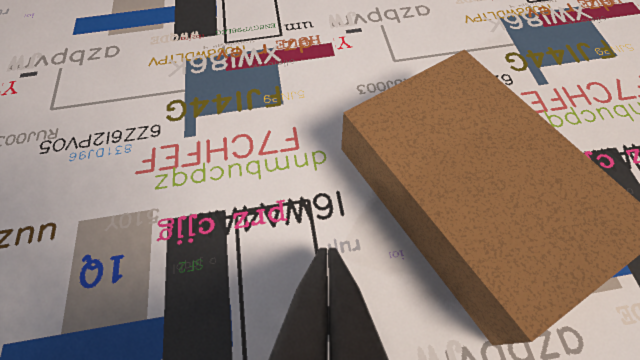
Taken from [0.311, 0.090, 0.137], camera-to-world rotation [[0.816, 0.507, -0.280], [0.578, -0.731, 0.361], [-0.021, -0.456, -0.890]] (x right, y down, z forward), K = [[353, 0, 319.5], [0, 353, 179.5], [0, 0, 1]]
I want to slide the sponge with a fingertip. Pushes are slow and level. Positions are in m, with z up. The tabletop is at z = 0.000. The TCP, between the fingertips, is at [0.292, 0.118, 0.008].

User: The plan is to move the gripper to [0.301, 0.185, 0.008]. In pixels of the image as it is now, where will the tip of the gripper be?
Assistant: [435, 144]

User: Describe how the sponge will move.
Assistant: It slides, and turns clockwise by about 25° (seen from above).
